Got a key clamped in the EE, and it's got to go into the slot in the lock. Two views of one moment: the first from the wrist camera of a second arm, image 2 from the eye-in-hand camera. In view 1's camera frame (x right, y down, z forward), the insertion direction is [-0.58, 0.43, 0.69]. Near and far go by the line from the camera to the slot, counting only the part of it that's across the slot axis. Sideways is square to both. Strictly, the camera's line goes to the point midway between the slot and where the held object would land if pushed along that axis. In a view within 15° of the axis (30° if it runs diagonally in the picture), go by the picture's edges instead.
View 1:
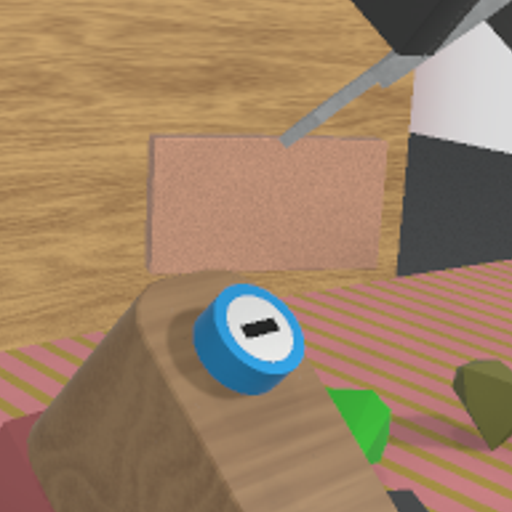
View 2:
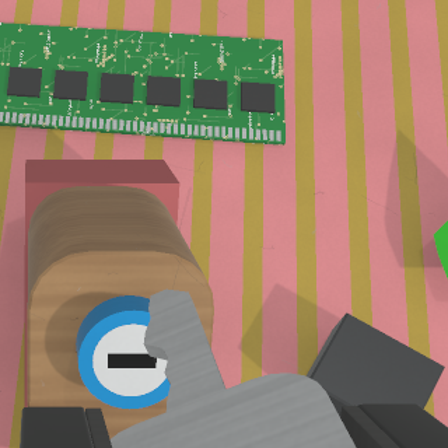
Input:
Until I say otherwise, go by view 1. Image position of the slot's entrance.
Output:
(260, 328)
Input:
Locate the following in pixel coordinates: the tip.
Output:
(285, 140)
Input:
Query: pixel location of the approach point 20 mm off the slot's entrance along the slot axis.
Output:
(324, 265)
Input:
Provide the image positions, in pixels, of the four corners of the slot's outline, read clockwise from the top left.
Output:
(239, 325), (272, 317), (280, 330), (247, 339)
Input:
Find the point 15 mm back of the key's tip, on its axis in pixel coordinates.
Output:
(345, 96)
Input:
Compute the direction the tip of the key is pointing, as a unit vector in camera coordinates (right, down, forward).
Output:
[-0.67, 0.30, 0.68]
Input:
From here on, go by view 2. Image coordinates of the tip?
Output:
(161, 298)
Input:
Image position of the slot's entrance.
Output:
(132, 360)
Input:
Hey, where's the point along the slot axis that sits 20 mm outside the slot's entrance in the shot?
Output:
(145, 413)
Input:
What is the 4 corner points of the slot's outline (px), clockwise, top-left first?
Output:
(108, 353), (156, 353), (156, 368), (107, 367)
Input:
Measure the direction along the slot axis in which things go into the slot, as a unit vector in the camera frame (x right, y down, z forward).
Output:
[0.03, -0.34, 0.94]
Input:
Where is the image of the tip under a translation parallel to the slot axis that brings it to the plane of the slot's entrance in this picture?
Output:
(139, 244)
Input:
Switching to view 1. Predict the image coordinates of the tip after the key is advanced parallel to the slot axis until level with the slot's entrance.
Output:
(205, 231)
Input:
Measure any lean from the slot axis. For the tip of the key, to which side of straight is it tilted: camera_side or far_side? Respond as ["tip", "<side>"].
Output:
["tip", "far_side"]
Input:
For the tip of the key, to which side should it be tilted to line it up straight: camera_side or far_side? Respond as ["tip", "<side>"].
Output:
["tip", "camera_side"]
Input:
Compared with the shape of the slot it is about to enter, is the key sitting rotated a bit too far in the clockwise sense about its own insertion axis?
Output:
No
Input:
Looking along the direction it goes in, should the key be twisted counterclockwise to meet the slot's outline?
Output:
No.
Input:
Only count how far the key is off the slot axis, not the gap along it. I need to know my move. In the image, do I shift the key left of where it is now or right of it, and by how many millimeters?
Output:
Right of it, 19.3 mm
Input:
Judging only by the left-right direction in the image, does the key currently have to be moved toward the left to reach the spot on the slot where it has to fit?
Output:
No
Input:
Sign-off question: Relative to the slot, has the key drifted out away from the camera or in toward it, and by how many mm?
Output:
Out away from the camera, 9.4 mm
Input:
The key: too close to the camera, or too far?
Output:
Too far
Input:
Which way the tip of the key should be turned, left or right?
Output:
It should be turned to the right.
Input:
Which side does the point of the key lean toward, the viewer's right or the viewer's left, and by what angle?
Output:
The viewer's left, 9°
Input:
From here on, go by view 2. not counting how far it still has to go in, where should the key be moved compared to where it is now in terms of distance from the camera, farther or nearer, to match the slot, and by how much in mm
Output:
farther, 20.2 mm
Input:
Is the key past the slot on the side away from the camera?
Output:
No
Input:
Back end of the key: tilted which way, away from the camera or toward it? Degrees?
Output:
Away from the camera, 10°
